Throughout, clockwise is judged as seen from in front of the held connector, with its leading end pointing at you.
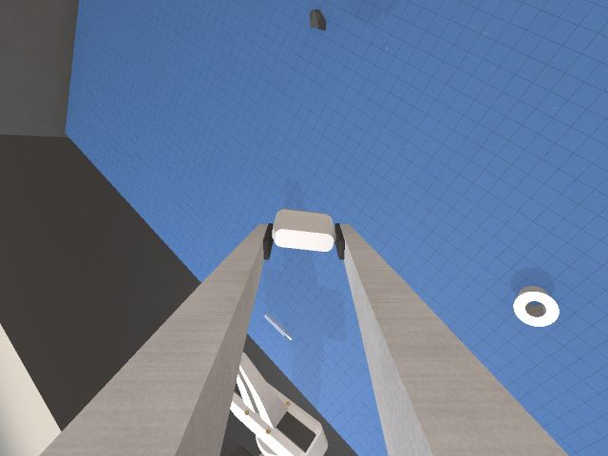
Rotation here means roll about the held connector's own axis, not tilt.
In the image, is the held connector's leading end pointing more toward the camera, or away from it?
Away
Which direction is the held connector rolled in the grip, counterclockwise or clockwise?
Counterclockwise
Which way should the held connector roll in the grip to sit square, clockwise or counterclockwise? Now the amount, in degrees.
6.8 degrees clockwise
